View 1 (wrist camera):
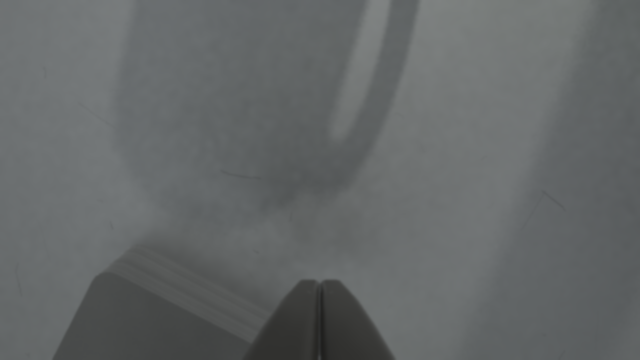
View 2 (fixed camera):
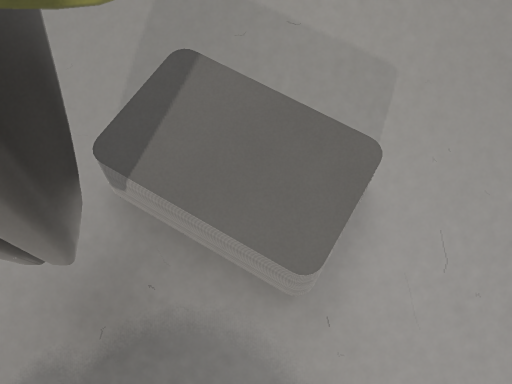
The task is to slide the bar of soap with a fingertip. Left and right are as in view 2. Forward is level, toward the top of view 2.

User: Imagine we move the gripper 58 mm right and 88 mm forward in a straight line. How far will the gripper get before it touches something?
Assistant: About 21 mm
